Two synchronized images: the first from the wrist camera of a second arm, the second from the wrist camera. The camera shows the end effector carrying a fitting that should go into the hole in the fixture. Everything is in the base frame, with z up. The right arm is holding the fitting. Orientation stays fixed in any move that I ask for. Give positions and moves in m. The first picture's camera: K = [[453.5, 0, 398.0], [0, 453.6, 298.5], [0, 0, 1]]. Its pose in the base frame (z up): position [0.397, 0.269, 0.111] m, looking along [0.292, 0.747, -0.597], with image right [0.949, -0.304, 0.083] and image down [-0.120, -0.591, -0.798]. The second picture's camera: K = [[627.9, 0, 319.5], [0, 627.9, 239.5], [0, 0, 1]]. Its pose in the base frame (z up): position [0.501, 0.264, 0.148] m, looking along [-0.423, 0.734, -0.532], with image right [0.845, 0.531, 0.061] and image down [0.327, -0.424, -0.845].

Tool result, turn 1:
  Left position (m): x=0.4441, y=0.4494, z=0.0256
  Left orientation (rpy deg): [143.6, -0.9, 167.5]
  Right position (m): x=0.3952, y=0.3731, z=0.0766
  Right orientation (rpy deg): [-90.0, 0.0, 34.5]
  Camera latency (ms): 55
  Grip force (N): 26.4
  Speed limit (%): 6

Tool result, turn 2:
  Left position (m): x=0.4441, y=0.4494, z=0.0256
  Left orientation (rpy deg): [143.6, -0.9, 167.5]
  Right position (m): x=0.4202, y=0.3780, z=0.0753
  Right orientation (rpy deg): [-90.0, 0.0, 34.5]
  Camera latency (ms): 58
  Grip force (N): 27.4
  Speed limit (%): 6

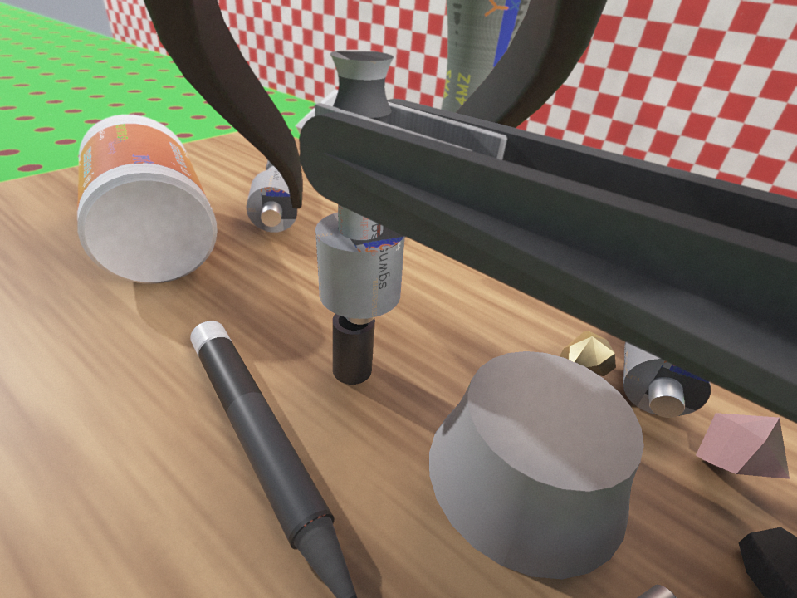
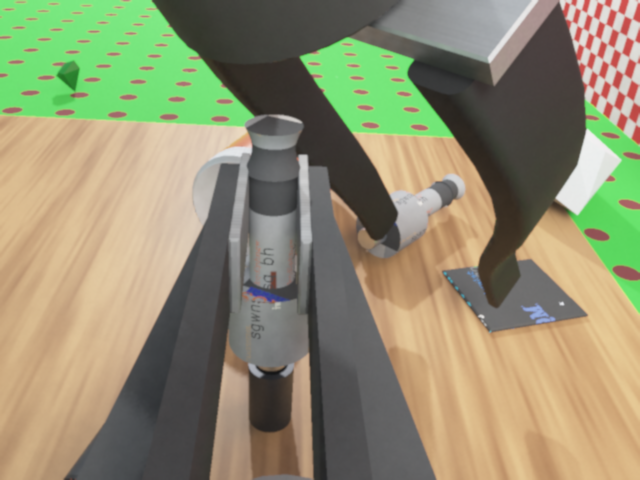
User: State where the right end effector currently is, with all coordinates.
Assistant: x=0.4202, y=0.3780, z=0.0753
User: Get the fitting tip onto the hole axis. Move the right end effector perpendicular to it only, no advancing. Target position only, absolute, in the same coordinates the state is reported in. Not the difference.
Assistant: x=0.4189, y=0.3800, z=0.0753
